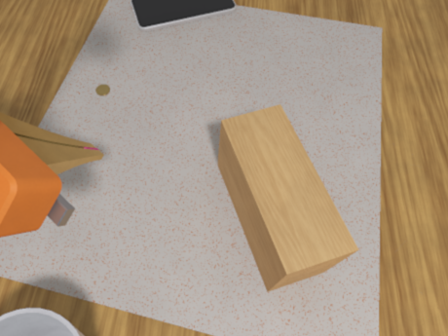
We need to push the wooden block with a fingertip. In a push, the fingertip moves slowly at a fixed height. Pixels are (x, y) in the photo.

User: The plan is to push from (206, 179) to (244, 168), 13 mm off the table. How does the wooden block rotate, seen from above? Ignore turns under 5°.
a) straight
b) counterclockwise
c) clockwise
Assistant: c
